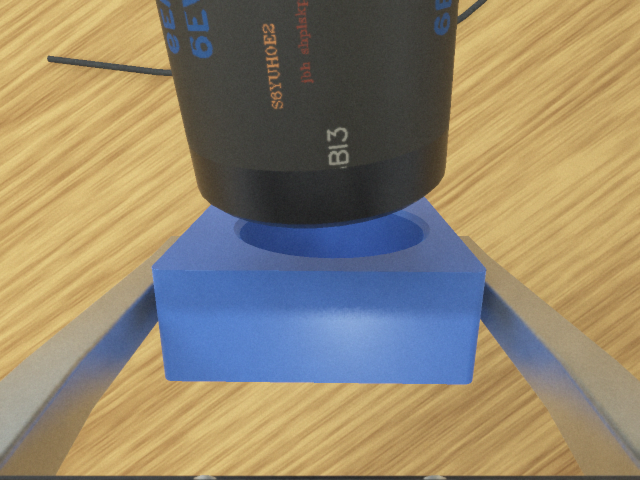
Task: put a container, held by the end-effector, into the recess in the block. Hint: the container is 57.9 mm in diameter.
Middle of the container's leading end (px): (321, 172)
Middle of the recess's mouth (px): (331, 223)
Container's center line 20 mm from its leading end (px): (314, 87)
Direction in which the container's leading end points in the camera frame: [0.07, 0.85, 0.52]
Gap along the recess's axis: 27.3 mm
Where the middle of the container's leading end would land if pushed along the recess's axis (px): (320, 276)

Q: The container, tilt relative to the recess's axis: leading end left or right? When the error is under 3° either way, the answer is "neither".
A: Right

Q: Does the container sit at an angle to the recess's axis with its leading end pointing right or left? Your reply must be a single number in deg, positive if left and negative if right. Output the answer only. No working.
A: -3.8

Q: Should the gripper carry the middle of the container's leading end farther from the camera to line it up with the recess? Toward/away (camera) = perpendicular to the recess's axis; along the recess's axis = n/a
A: Yes

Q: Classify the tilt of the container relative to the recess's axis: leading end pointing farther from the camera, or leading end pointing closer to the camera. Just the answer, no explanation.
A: Farther
